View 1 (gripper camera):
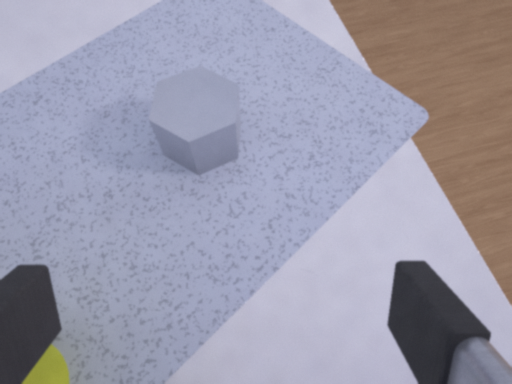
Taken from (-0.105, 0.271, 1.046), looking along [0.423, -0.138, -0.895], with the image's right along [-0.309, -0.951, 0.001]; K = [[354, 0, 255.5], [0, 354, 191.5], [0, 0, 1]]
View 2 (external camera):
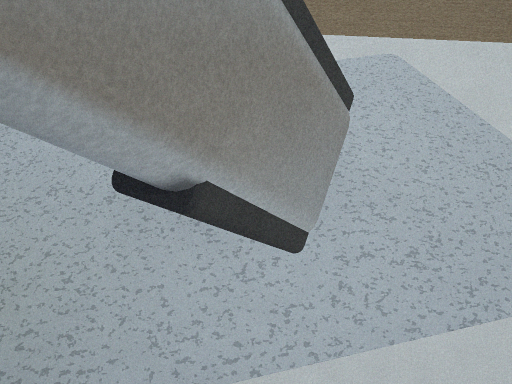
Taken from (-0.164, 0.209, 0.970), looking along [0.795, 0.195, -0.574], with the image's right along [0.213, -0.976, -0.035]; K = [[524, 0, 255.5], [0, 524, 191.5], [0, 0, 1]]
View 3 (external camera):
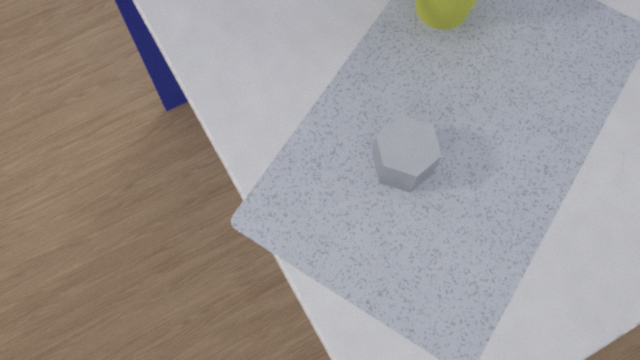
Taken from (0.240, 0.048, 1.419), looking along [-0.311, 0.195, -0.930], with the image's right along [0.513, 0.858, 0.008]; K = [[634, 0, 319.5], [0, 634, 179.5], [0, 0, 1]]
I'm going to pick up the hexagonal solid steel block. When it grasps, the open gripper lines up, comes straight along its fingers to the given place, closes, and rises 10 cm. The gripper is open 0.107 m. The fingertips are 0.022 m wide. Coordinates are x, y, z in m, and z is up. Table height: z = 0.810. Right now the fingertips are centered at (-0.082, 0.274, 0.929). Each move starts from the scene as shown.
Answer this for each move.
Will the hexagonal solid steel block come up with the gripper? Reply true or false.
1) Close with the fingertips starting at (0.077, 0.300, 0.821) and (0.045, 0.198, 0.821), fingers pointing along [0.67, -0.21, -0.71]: true
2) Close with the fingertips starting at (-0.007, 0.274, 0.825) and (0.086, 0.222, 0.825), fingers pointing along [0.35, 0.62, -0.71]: false
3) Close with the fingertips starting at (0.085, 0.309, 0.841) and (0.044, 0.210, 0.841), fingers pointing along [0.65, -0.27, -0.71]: true
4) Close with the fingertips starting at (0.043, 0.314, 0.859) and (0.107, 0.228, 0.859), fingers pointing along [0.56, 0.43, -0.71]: true
